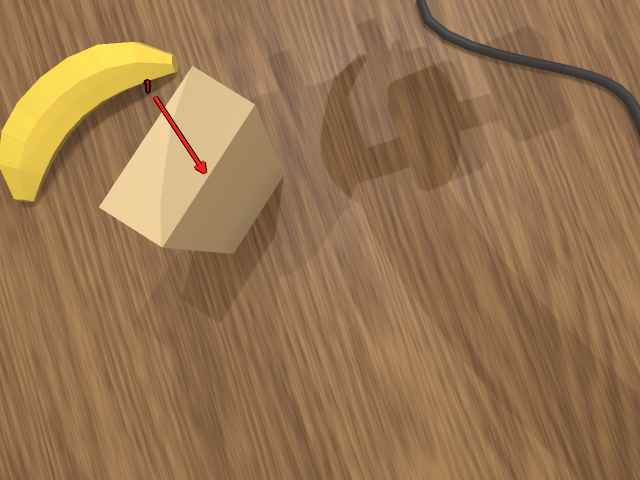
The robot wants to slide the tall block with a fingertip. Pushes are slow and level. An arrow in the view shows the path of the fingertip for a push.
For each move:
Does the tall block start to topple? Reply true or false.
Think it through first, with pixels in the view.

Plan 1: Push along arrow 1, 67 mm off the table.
Center of mass: (218, 186)
Path: (155, 97) to (204, 171)
The push is 67 mm up, and the edge of the base is 15 mm past the center of mass.
Tipping takes table friction over about 0.2, and most tables have more.
Answer: true
